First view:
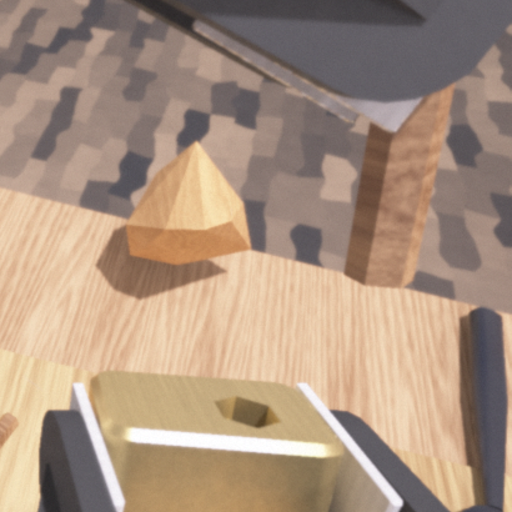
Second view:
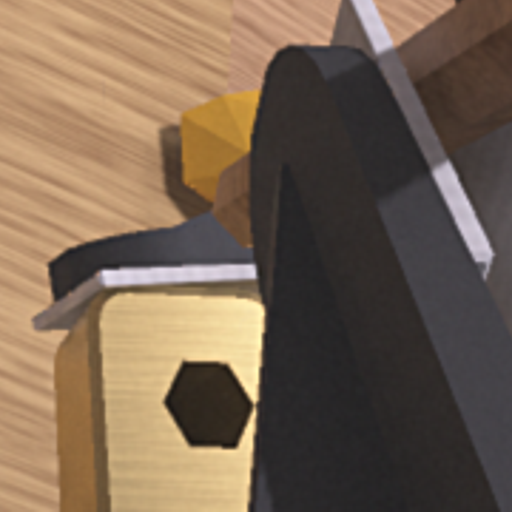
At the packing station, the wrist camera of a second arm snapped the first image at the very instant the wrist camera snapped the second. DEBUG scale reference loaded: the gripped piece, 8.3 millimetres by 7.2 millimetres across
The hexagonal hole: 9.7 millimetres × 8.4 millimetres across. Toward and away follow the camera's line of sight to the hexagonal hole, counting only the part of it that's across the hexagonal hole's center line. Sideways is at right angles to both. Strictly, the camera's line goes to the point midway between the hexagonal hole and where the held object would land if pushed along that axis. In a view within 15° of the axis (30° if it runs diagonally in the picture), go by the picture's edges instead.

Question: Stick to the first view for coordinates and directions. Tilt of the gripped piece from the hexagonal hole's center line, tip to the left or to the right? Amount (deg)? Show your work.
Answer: Tip at (377, 277)
20 mm back along its center line: (404, 137)
If it were straight, that would be at (413, 135)
The difference has a component of 8.9 px to the left
At about 9.22 px/mm, that's 8.9 / 9.22 = 1.0 mm
Its rear end leans asin(1.0 / 20) = 3° that way, so its tip points to the right
=> 3° right
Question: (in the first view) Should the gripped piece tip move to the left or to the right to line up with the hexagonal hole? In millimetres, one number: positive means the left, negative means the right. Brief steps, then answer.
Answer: Tip at (377, 277), hexagonal hole at (246, 411)
Gap along the axis ≈ 23.0 mm
Pushed straight in, it lands at (341, 419)
Its miss has a component of 94.9 px to the right
Scale that way ≈ 7.59 px/mm
Offset = 94.9 / 7.59 = 12.5 mm
=> +12.5
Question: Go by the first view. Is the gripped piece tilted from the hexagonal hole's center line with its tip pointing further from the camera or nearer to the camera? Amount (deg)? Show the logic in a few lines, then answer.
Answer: If it were straight, the gripped piece would be seen about 74° from end-on
It's seen about 69° from end-on
Its rear end leans 74 - 69 = 5° nearer to the camera, so its tip points further from the camera
=> 5° further
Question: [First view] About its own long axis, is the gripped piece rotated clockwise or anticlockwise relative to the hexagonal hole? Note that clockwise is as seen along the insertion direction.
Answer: Anticlockwise
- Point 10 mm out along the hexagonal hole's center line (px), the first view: (258, 353)
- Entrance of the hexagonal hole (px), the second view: (209, 404)
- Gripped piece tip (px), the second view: (252, 205)
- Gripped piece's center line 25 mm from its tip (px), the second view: (351, 144)
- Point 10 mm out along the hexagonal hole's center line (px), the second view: (233, 386)
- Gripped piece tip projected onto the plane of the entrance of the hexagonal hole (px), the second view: (196, 266)
